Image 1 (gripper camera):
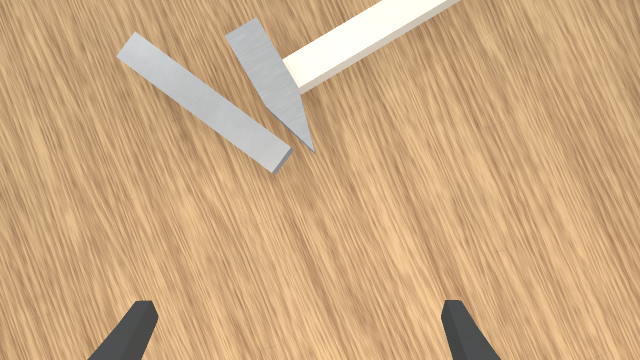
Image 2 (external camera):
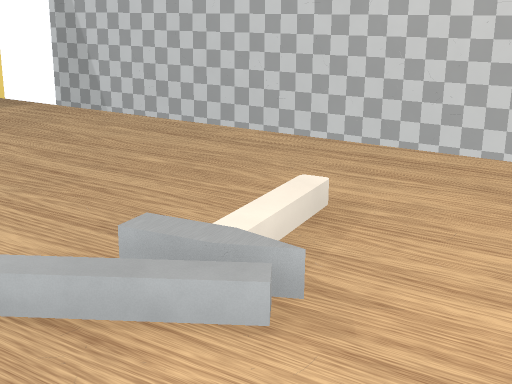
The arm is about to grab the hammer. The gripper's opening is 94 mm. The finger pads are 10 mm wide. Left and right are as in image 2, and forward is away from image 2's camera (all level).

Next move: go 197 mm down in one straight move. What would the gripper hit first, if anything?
The table
